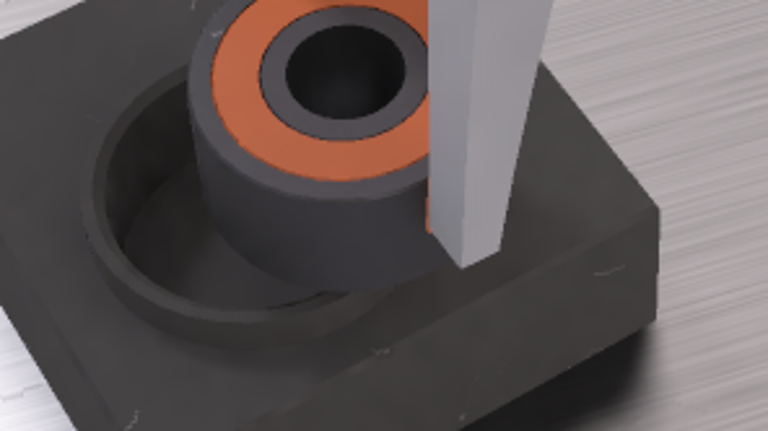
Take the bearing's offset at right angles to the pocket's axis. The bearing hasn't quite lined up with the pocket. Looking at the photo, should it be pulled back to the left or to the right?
It should be pulled back to the left.
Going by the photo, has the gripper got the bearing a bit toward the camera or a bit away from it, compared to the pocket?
A bit toward the camera, 6.3 mm.
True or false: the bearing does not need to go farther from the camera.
False
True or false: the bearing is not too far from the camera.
True
